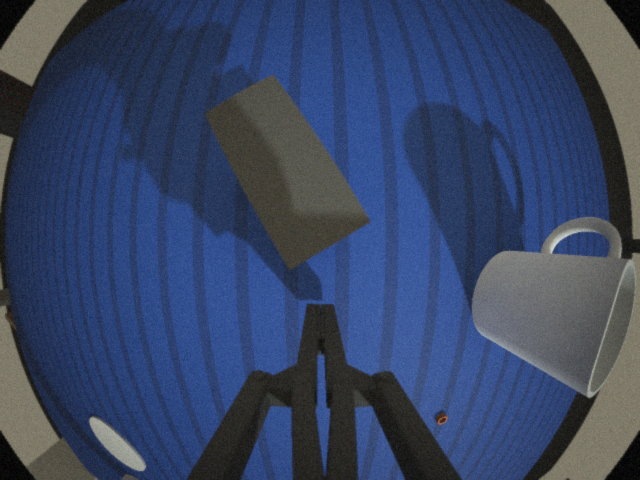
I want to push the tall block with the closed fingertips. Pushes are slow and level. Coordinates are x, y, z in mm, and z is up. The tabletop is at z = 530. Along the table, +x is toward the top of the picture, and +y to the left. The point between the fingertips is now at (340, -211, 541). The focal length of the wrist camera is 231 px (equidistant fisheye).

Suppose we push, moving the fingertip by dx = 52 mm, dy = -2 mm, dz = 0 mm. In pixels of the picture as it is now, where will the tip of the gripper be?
(323, 220)

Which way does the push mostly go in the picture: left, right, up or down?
up

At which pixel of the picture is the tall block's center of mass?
(289, 182)

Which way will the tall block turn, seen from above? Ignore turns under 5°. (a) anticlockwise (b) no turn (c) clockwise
a

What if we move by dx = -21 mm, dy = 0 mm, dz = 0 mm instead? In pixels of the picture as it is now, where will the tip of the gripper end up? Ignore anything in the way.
(320, 345)

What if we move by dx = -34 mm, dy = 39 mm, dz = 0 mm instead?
(258, 360)

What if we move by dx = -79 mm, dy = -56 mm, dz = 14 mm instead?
(404, 418)

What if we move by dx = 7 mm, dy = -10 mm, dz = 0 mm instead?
(338, 299)
